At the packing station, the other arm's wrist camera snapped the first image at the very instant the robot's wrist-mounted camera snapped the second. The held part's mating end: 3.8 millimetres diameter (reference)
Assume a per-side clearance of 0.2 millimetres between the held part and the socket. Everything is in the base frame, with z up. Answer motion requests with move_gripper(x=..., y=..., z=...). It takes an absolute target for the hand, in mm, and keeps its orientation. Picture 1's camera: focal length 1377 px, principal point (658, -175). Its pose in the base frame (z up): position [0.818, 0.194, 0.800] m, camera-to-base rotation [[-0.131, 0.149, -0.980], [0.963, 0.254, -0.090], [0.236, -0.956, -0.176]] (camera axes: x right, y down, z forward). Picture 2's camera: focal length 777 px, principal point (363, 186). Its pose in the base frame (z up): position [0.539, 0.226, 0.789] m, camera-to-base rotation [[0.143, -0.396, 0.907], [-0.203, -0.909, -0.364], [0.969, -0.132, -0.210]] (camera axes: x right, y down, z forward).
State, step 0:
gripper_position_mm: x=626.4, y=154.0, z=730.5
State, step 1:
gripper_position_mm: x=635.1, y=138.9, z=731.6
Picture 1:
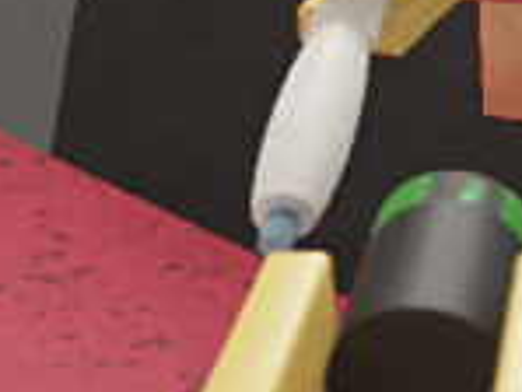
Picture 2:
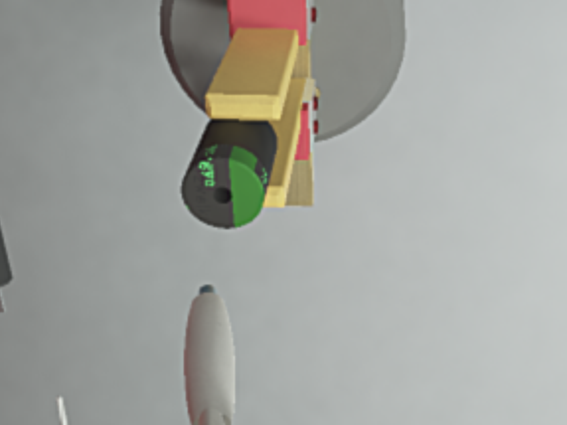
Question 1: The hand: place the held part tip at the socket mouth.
move_gripper(x=638.1, y=159.4, z=740.2)
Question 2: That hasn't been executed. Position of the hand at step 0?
x=626.4, y=154.0, z=730.5
